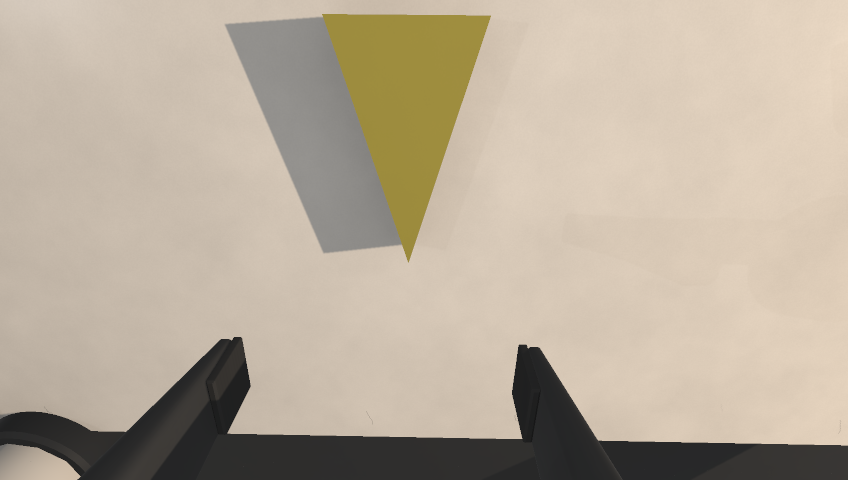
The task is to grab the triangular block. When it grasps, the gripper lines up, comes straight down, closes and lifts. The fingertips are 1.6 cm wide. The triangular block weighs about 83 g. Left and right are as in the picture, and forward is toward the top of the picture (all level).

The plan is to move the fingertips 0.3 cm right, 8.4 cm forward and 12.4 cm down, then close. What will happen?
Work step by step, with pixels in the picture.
Open fingertips: [328, 10] and [488, 14]
Their height above the table: 1.4 cm
Way in: a finger hits the triangular block at [323, 14].
Answer: A finger hits the triangular block on the way in.

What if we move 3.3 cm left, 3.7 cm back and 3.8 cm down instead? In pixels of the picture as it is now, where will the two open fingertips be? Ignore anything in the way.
[212, 372] and [397, 376]

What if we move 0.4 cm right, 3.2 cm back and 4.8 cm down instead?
[318, 344] and [495, 349]

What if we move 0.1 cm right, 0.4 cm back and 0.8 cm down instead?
[265, 353] and [513, 359]

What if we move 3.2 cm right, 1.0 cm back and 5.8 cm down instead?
[391, 281] and [570, 285]

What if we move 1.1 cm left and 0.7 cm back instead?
[207, 382] and [468, 388]

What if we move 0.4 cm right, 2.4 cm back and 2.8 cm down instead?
[301, 361] and [504, 367]

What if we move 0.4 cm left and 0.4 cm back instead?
[234, 374] and [497, 381]

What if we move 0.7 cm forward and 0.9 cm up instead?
[227, 362] and [523, 370]
